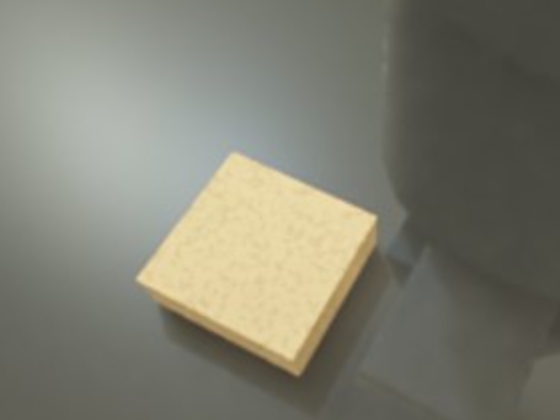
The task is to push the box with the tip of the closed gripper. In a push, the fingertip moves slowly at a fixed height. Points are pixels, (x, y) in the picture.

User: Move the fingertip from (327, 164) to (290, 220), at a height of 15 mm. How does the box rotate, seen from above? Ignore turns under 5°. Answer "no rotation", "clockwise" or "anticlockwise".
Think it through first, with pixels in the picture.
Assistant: In the picture, it goes mostly down.
The center of mass is at (264, 260). Projected to the push's height, it's at (263, 256).
The push's line passes through the center of mass.
Pushing down, through the center of mass, slides it with almost no turn.
Answer: no rotation
